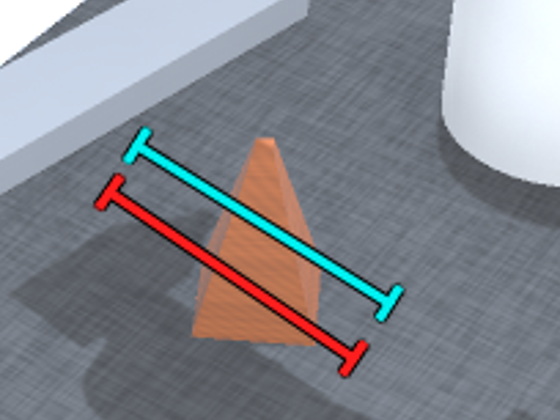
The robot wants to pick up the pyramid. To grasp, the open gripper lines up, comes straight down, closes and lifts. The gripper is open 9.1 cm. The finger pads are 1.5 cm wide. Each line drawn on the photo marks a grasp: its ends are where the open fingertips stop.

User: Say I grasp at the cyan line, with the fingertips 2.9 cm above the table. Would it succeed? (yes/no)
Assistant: yes
